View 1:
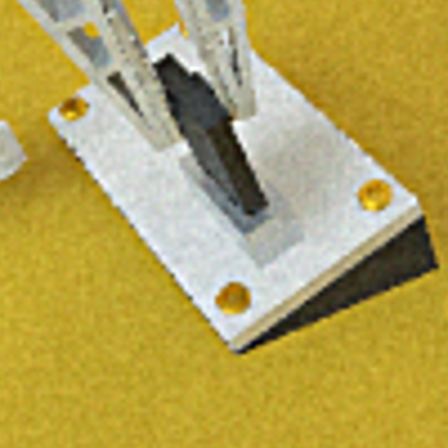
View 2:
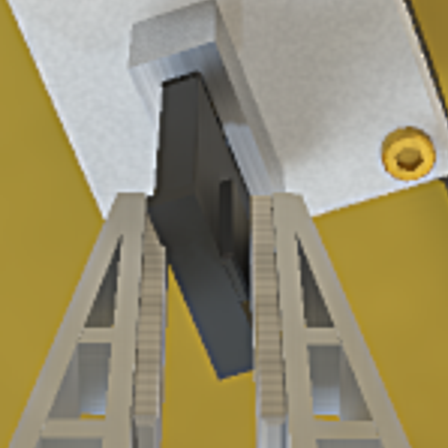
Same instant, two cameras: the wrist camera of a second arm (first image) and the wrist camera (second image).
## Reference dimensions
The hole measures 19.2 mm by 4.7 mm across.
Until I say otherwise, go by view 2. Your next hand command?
It's lined up and straight, so guide it straight in.
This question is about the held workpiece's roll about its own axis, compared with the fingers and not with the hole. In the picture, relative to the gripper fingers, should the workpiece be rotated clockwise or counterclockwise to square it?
It should be rotated clockwise.
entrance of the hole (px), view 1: (231, 181)
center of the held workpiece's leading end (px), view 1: (229, 178)
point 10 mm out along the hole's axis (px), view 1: (215, 148)
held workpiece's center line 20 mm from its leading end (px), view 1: (195, 108)
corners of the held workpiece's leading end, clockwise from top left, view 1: (194, 157), (213, 143), (267, 200), (247, 214)
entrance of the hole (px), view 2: (209, 147)
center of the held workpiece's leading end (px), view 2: (209, 152)
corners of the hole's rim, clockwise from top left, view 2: (159, 82), (199, 69), (257, 211), (218, 223)
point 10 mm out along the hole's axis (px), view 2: (208, 198)
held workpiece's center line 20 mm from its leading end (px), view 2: (207, 259)
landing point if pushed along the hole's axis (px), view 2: (209, 148)
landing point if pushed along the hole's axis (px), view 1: (231, 181)
